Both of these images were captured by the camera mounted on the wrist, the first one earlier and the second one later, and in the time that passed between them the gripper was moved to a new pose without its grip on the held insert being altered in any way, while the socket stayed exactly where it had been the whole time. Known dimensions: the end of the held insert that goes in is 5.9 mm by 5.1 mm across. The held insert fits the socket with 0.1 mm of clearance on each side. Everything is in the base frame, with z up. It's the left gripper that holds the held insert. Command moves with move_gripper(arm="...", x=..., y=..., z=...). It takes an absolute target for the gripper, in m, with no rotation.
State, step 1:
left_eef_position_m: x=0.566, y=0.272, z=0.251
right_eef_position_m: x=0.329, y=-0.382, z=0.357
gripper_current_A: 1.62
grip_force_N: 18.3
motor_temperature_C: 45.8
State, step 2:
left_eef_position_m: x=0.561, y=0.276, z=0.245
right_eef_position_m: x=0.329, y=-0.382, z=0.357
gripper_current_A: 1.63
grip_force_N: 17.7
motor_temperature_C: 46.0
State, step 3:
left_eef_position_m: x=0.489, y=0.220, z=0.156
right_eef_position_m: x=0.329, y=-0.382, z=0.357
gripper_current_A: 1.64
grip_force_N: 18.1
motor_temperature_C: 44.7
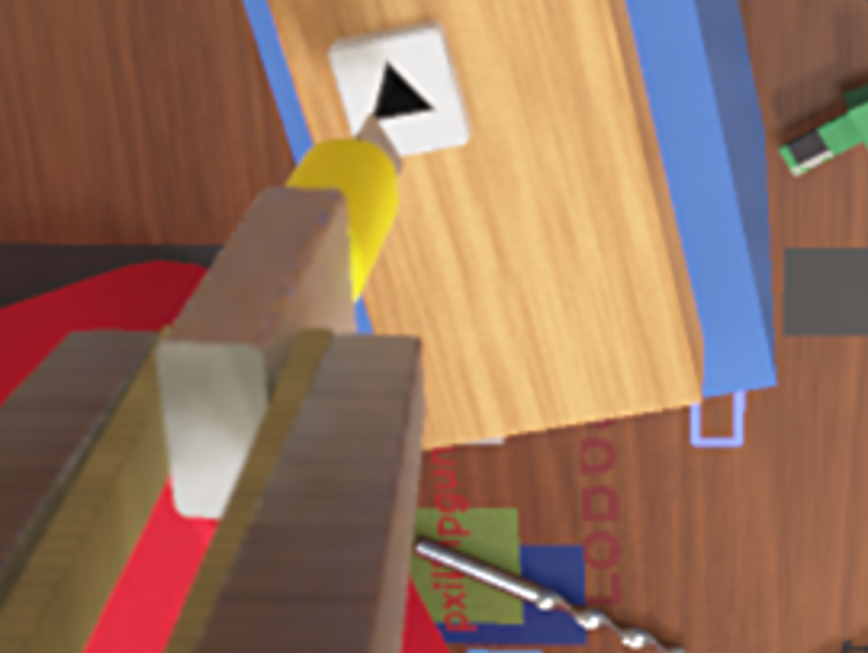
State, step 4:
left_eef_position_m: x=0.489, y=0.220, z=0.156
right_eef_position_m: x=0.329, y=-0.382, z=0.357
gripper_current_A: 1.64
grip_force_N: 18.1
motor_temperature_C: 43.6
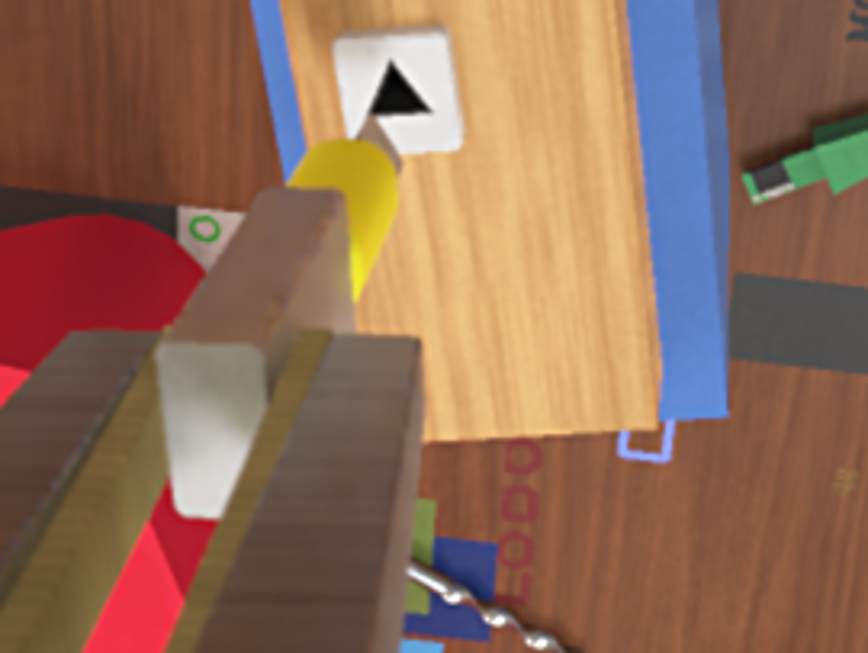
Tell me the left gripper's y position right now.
0.220

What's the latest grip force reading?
18.1 N

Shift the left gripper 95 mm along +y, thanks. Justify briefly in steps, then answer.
Now at x=0.489, y=0.220, z=0.156
Move by x=0.000, y=0.095, z=0.000
x: 0.489 + 0.000 = 0.489
y: 0.220 + 0.095 = 0.315
z: 0.156 + 0.000 = 0.156
=> move_gripper(arm="left", x=0.489, y=0.315, z=0.156)
